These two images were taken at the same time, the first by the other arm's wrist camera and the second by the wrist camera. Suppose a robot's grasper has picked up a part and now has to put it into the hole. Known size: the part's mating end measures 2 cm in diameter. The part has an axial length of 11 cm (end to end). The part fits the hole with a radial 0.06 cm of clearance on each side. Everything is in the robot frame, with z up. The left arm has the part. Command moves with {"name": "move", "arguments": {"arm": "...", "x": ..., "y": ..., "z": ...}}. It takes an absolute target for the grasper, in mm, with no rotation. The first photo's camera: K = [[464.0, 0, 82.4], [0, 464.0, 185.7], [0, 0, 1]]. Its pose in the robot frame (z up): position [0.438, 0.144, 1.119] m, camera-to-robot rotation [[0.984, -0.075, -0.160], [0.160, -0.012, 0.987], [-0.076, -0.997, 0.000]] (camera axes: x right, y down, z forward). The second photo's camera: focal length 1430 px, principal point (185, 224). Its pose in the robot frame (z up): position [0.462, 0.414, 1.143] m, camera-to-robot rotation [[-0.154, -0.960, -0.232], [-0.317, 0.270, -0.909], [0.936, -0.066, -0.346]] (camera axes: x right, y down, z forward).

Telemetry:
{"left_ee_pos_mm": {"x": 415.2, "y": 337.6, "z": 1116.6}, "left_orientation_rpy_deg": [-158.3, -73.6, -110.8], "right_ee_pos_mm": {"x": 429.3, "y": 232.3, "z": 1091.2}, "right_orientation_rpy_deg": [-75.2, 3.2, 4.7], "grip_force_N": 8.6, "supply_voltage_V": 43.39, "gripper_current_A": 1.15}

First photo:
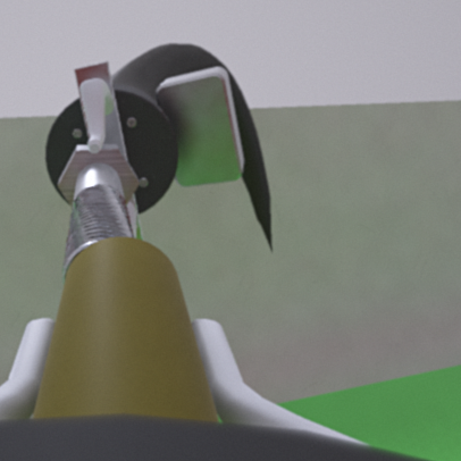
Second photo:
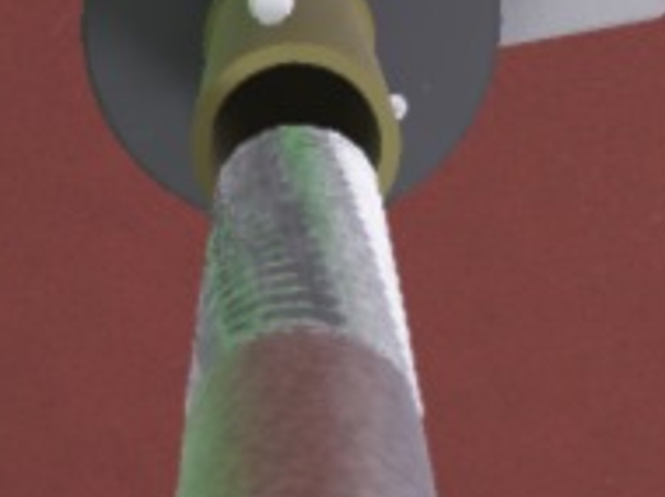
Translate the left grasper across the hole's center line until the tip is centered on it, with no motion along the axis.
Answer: {"name": "move", "arguments": {"arm": "left", "x": 419.9, "y": 337.7, "z": 1117.3}}
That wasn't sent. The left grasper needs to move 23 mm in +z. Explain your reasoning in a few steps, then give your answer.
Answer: Now at {"x": 415.2, "y": 337.6, "z": 1116.6}
Move by {"x": 0.0, "y": 0.0, "z": 23.0}
x: 415.2 + 0.0 = 415.2
y: 337.6 + 0.0 = 337.6
z: 1116.6 + 23.0 = 1139.6
=> {"name": "move", "arguments": {"arm": "left", "x": 415.2, "y": 337.6, "z": 1139.6}}
